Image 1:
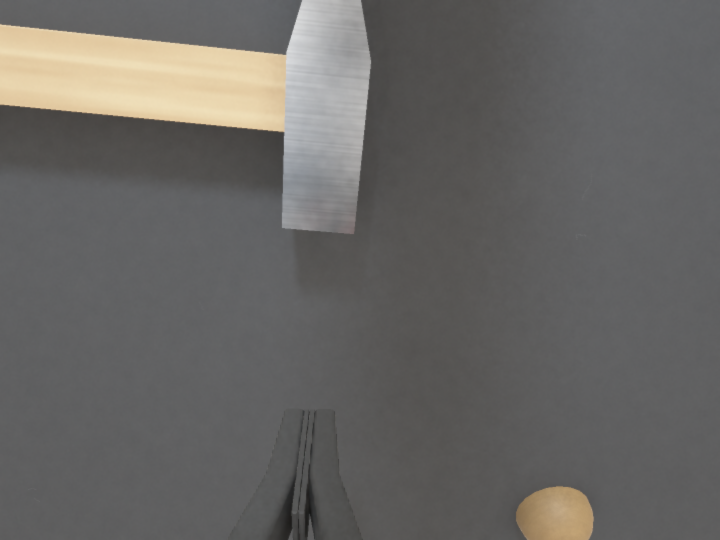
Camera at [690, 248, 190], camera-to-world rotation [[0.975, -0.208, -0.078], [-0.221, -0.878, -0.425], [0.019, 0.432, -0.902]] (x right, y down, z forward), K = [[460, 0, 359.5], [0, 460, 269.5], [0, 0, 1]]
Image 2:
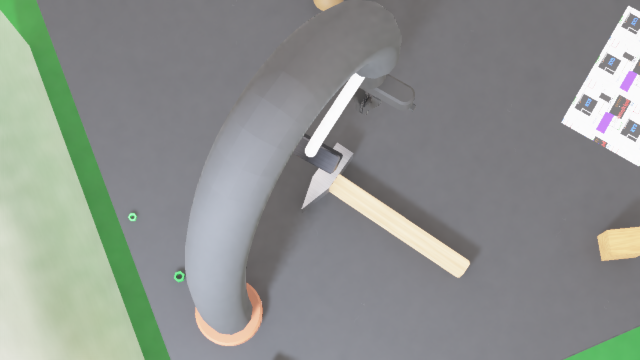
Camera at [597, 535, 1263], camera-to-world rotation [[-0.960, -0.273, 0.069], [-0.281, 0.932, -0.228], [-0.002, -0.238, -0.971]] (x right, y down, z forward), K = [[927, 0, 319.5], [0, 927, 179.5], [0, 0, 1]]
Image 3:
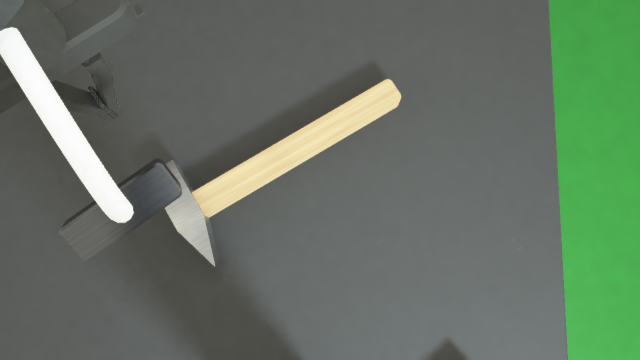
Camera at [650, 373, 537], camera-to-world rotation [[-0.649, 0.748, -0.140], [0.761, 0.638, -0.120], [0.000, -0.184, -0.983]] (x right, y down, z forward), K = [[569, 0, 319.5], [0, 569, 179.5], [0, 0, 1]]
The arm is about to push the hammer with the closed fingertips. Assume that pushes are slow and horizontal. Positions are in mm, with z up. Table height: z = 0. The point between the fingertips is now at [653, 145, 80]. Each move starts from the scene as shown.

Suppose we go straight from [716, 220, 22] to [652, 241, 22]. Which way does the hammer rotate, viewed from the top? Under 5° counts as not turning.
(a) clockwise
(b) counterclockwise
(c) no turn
c

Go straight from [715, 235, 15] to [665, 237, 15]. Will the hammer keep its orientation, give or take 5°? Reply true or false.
true

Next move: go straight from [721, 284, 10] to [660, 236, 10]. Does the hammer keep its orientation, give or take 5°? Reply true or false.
false
